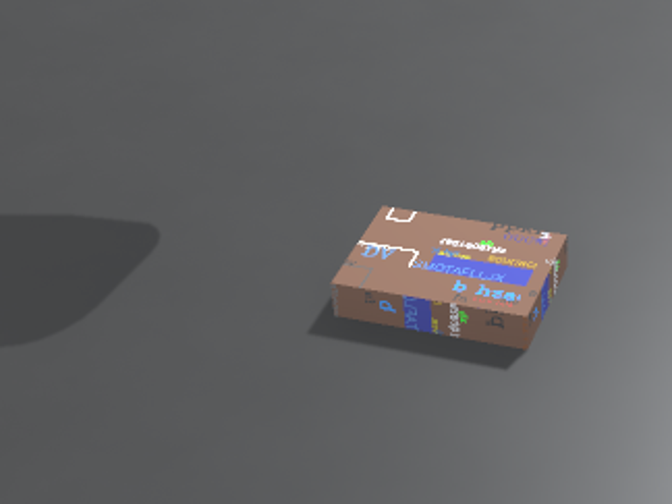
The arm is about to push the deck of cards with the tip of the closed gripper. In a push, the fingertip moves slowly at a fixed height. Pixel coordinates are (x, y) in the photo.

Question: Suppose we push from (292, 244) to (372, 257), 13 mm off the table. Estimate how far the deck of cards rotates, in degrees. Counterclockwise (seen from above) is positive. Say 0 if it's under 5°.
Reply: 0
